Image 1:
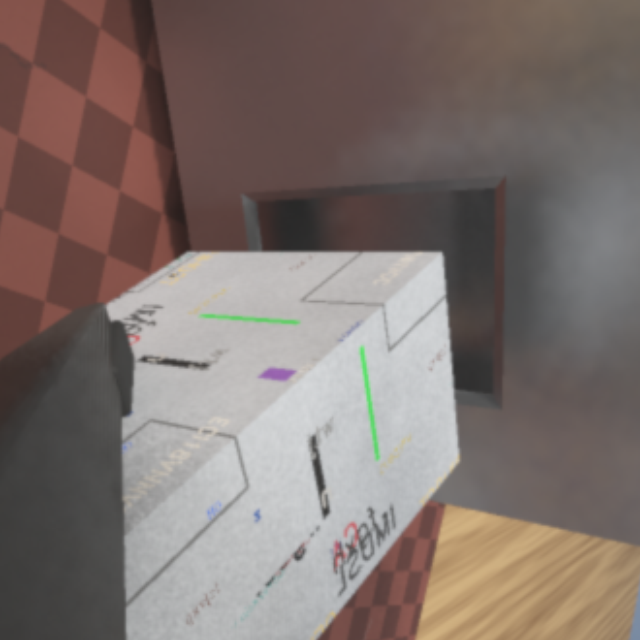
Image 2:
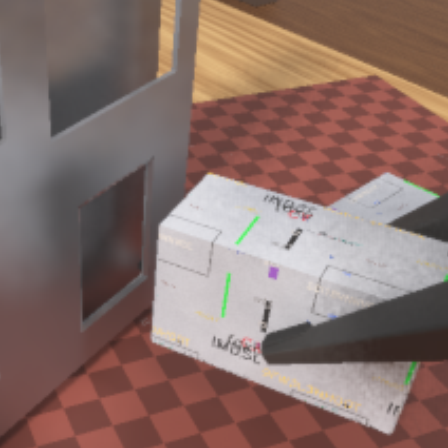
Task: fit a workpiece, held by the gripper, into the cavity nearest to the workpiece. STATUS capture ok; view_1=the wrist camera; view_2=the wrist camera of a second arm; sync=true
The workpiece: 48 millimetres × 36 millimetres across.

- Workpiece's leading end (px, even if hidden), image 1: (319, 348)
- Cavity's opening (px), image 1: (364, 295)
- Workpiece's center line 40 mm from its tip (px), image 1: (175, 475)
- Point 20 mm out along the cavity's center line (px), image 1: (308, 328)
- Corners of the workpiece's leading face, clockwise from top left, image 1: (195, 254), (439, 255), (456, 453), (235, 414)
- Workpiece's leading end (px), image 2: (178, 257)
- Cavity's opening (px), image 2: (117, 245)
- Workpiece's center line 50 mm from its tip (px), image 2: (321, 306)
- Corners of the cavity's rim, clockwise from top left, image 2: (82, 209), (150, 163), (145, 275), (84, 325)
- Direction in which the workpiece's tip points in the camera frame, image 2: [-0.87, -0.34, 0.35]
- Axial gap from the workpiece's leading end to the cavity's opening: 24 mm
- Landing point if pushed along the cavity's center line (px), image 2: (120, 232)
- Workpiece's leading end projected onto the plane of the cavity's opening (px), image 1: (386, 305)

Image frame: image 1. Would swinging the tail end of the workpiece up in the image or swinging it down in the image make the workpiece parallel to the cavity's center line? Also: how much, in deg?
Up, 6 deg

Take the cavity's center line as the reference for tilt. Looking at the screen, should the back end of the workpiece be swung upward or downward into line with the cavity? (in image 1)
upward

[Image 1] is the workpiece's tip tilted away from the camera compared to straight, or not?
no

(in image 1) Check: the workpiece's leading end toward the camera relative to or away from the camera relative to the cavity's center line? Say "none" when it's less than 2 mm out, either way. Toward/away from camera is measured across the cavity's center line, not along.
Toward
